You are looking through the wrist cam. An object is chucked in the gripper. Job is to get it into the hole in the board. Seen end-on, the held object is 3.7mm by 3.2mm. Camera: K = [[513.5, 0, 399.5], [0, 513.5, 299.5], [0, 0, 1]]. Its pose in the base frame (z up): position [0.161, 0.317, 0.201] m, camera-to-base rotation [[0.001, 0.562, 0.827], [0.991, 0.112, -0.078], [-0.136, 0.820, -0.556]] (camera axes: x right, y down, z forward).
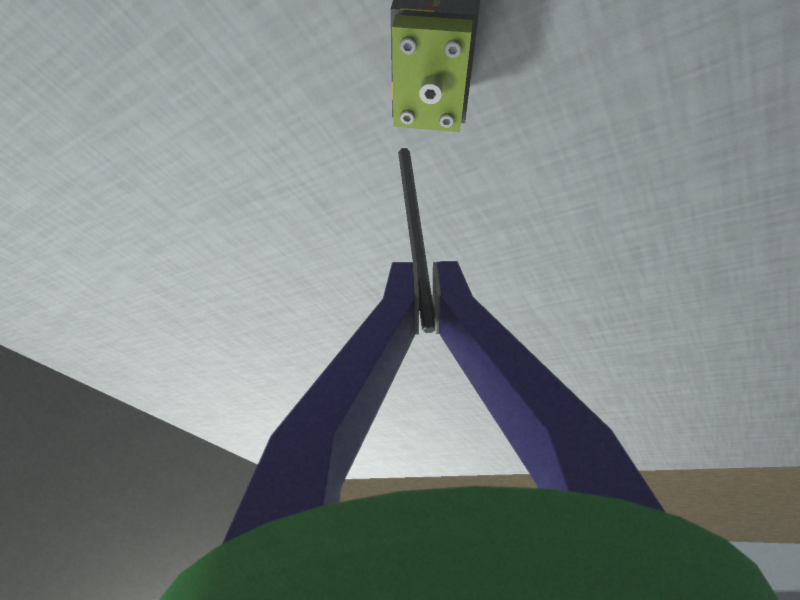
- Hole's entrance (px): (430, 94)
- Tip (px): (403, 151)
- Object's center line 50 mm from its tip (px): (423, 287)
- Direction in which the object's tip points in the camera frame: [-0.10, -0.85, 0.51]
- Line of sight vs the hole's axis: 34.2°
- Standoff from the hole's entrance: 37 mm
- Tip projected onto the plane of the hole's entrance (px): (417, 82)
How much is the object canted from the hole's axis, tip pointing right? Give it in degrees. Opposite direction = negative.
-13.6
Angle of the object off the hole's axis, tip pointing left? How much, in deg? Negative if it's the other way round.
+13.6
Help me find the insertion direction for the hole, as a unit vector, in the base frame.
[0.00, 0.00, -1.00]
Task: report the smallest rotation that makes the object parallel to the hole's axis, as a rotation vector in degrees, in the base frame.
[13, -3, 0]
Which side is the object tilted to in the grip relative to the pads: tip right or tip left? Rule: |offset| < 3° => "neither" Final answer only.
Left
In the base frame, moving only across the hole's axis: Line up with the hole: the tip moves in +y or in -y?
+y
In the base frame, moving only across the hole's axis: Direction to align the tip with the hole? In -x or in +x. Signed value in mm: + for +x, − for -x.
+4
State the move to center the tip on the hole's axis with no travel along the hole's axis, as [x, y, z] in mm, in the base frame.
[4.2, 4.6, 0.0]
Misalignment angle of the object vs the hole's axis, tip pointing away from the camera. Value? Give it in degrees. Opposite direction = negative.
-1.3
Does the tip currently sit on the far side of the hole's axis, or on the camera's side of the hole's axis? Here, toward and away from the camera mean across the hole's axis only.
Camera's side
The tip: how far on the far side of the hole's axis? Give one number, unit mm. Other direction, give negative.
-4
